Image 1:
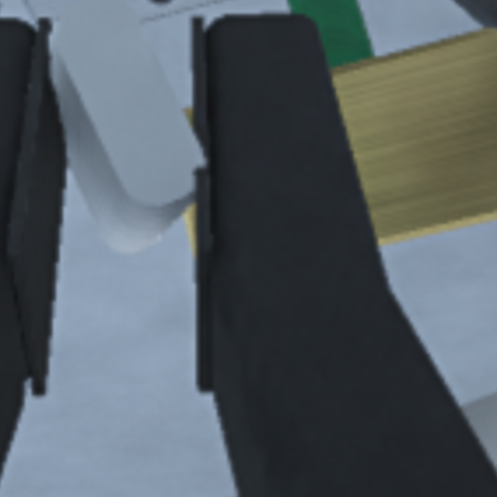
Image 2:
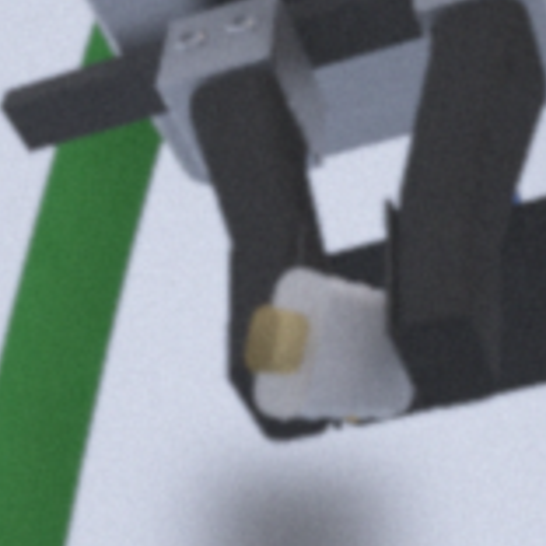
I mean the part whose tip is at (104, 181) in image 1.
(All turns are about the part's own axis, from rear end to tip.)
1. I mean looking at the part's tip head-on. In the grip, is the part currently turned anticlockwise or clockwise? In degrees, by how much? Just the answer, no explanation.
Clockwise, 25°
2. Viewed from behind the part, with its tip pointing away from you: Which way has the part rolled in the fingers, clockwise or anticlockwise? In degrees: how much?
Anticlockwise, 25°
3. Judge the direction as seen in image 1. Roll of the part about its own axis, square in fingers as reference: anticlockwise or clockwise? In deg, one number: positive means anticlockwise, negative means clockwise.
25
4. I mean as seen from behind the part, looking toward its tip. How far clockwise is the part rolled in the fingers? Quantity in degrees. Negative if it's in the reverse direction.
-25
